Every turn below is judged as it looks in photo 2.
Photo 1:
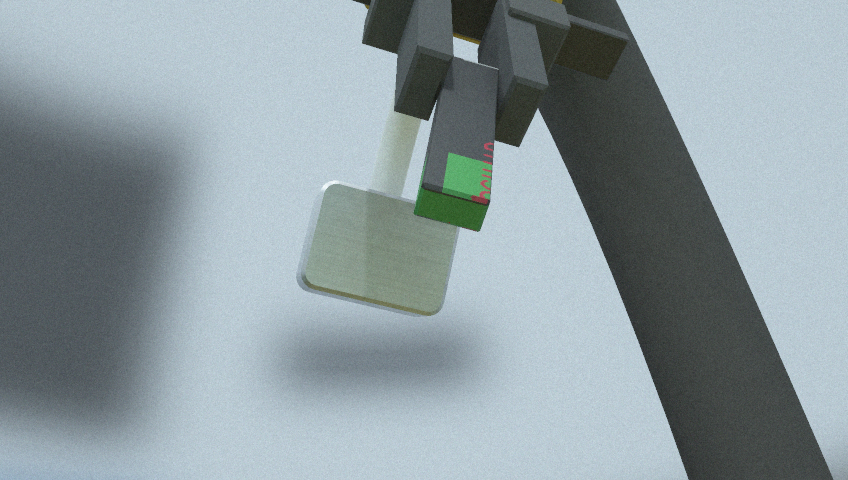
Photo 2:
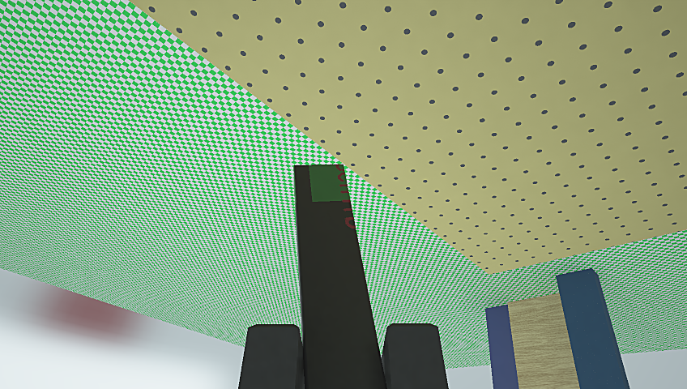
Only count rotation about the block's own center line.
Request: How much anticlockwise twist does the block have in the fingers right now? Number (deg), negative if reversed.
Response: -4
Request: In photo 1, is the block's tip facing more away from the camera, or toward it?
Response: Toward
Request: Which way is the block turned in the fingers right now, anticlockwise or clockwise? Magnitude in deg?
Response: 4 deg clockwise
